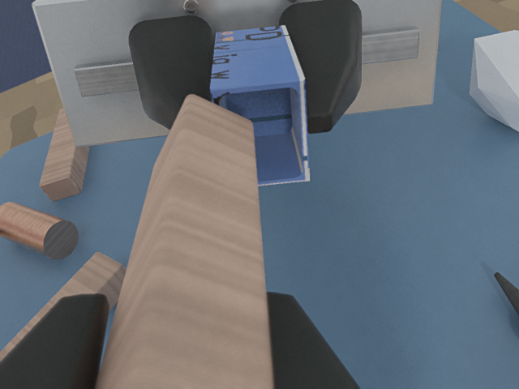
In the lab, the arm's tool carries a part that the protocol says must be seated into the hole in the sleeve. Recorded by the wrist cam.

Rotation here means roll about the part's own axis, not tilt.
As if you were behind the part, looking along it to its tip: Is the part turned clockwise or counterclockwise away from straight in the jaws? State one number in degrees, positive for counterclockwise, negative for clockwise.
-26
